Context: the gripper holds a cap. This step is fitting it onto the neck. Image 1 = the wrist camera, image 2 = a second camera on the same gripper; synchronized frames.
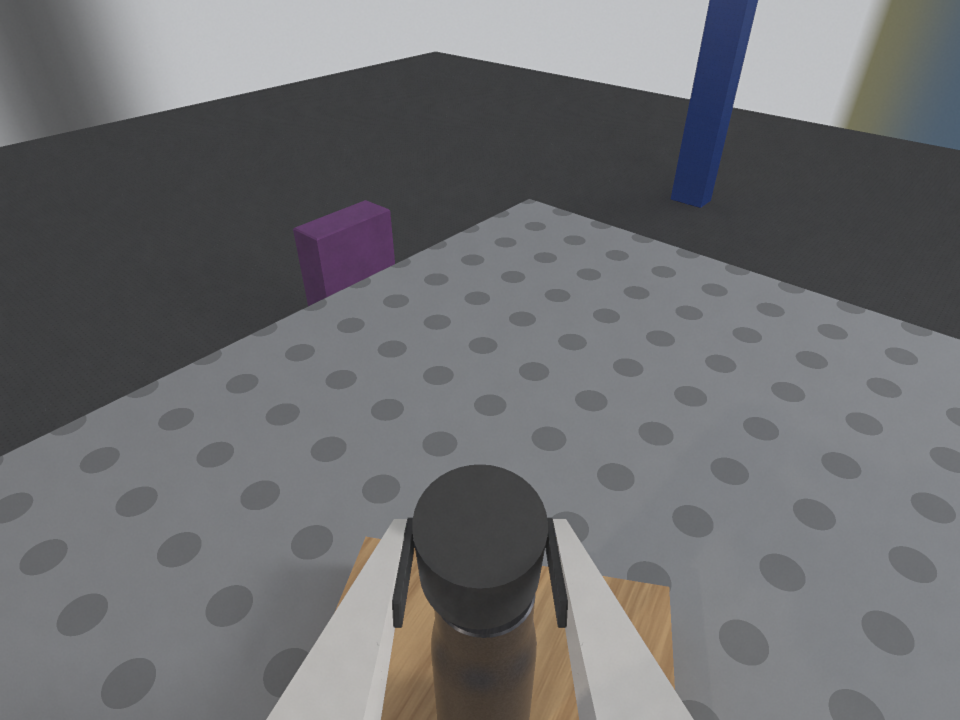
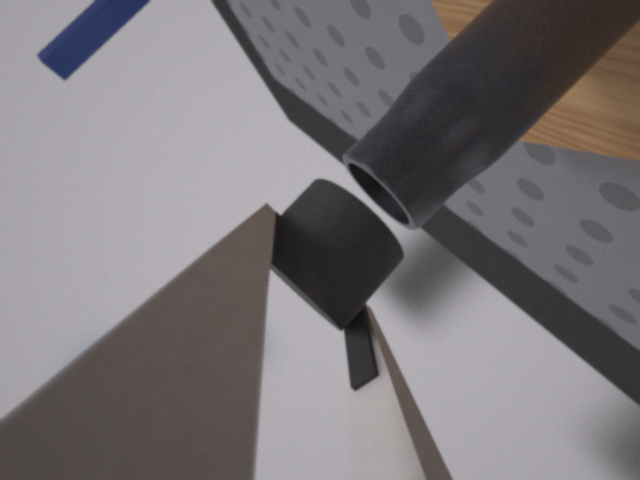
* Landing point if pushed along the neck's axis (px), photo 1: [479, 587]
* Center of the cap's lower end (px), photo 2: [357, 220]
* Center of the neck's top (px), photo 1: [484, 587]
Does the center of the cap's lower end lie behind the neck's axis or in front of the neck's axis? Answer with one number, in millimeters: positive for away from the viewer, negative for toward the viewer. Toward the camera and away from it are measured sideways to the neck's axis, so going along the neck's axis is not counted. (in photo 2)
+0.5
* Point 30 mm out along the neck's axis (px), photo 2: [310, 260]
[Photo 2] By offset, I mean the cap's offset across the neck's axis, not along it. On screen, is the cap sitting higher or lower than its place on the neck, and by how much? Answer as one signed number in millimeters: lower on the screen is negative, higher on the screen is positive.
-1.4 mm
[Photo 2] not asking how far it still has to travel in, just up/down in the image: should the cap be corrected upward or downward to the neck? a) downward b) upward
b
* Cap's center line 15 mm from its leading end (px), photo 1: [479, 545]
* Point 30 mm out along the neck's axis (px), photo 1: [484, 527]
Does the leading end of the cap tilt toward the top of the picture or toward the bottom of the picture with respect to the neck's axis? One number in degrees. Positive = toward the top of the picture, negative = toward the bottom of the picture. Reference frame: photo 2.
+3
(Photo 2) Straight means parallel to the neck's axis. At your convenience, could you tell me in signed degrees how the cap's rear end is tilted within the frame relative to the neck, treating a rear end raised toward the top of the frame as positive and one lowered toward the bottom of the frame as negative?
-3°
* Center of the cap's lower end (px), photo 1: [479, 567]
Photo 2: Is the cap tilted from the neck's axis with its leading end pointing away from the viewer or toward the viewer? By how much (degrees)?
Away, 9°
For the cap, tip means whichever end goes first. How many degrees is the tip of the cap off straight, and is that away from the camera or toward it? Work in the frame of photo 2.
9°, away from the camera
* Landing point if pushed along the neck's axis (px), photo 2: [380, 197]
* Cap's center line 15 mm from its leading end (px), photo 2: [325, 255]
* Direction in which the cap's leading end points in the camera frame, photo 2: [0.67, -0.72, 0.19]
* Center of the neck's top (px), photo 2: [378, 194]
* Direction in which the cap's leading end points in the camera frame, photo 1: [-0.01, 0.68, 0.73]
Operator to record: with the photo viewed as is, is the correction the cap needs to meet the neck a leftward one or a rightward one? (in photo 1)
Rightward
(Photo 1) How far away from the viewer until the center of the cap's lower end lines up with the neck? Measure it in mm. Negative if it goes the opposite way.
0.0
